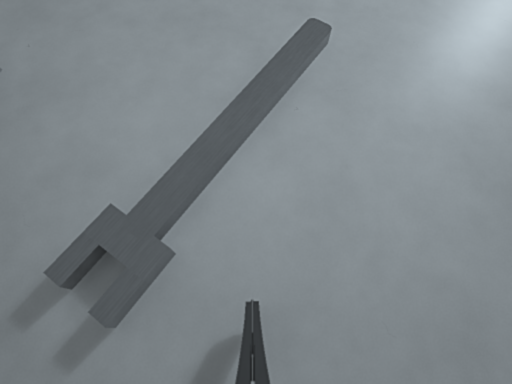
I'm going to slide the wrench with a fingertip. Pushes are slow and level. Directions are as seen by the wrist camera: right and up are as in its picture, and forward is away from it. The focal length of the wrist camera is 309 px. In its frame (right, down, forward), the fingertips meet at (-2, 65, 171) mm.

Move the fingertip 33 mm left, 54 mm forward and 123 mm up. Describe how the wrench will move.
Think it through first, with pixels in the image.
The push goes from (252, 309) to (207, 113).
In the image, it goes mostly up.
The center of mass is at (214, 148).
The push's line passes through the center of mass.
Pushing up, through the center of mass, slides it with almost no turn.
Answer: It slides along with almost no turn.
